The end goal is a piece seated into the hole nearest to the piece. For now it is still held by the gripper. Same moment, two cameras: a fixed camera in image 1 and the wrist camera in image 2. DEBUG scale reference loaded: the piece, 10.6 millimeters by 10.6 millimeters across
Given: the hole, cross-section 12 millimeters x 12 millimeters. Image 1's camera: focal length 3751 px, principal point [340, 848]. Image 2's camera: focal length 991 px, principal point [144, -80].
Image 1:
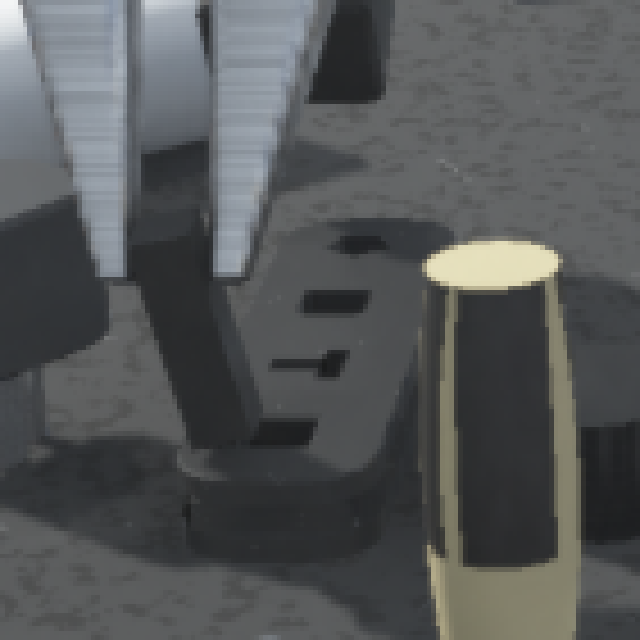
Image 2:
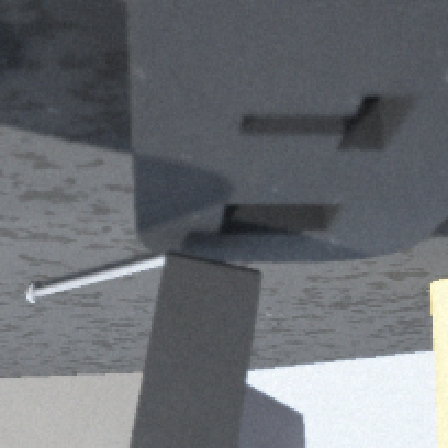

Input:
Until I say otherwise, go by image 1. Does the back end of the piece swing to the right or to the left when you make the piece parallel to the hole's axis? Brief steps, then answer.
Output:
Tip at [228, 431]
30 mm back along its center line: [175, 267]
If it were straight, that would be at [214, 257]
The difference has a component of 40.0 px to the left
At about 6.28 px/mm, that's 40.0 / 6.28 = 6.4 mm
Its back end leans asin(6.4 / 30) = 12° that way, so its tip points to the right
=> Right

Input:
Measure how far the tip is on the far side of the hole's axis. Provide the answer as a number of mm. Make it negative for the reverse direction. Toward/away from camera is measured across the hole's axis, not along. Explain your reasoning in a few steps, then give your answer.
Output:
Image 1: tip at [228, 431], hole at [278, 430]
Image 2: tip at [211, 266], hole at [278, 220]
Let g be the gap along the axis, d the offset away from image 1's camera, and s the offset to the right in image 1
s ≈ -8.2 mm
In image 1 it looks 0.5 mm out along the axis: 0.93 g + 0.38 d = 0.5
In image 2 it looks 4.7 mm out along the axis: 0.97 g - 0.25 d - 0.02 s = 4.7
Solving: g = 3.1 mm, d = -6.2 mm
=> -6.2

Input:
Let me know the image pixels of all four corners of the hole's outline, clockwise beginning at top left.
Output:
[249, 416], [320, 417], [308, 445], [236, 445]

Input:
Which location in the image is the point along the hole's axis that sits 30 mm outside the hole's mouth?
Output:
[266, 258]

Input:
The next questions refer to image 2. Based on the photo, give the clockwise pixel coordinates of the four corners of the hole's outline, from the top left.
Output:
[226, 204], [344, 204], [326, 234], [218, 234]

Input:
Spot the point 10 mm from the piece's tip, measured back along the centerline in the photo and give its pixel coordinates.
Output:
[195, 361]

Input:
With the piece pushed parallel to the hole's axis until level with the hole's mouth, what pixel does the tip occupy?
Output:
[210, 238]

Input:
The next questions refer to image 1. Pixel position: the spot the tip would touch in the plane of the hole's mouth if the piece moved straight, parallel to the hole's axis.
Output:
[229, 449]

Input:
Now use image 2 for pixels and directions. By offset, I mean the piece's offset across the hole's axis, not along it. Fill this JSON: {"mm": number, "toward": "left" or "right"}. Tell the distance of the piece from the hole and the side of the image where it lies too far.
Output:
{"mm": 7.6, "toward": "left"}

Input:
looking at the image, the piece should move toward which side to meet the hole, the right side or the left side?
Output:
the right side

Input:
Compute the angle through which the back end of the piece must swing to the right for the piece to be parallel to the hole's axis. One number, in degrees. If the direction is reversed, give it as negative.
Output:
+12

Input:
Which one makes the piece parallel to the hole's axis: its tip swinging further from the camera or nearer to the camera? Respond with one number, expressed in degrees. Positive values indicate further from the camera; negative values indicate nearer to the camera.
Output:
+4

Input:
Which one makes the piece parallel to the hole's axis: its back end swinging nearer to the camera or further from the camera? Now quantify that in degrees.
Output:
4° nearer
